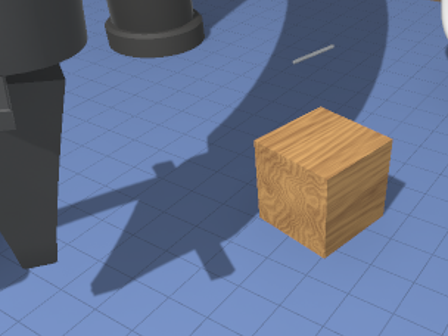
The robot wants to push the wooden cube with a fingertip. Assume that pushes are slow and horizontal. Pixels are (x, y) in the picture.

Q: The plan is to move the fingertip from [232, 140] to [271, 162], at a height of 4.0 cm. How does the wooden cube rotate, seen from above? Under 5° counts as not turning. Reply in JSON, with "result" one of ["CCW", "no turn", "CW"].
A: {"result": "CCW"}
